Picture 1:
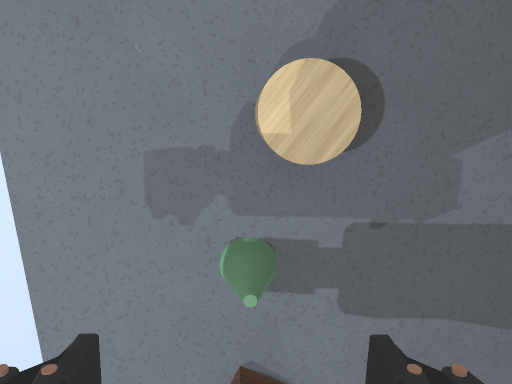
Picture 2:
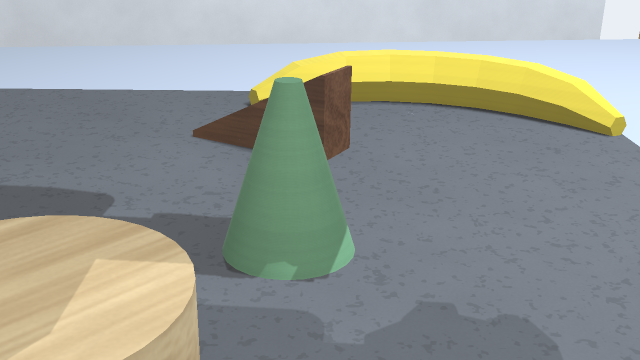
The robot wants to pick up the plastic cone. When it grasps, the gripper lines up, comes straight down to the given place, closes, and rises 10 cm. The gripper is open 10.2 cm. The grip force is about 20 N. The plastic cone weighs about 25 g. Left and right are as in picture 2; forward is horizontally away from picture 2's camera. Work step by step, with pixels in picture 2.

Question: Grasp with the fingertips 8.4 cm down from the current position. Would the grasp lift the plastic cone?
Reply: Open fingertips: (132, 143) and (497, 157)
Their height above the table: 3.5 cm
Way in: clear.
The fingers overlap it by 1.8 cm from their tips.
Width at the pads: 1.8 cm
Once gripped, the pads press on it about 15° from head-on.
Weight: about 25 g
Center of mass: (288, 199), 0.3 cm horizontally from the middle of where it's gripped
The pads can hold that.
Answer: Yes
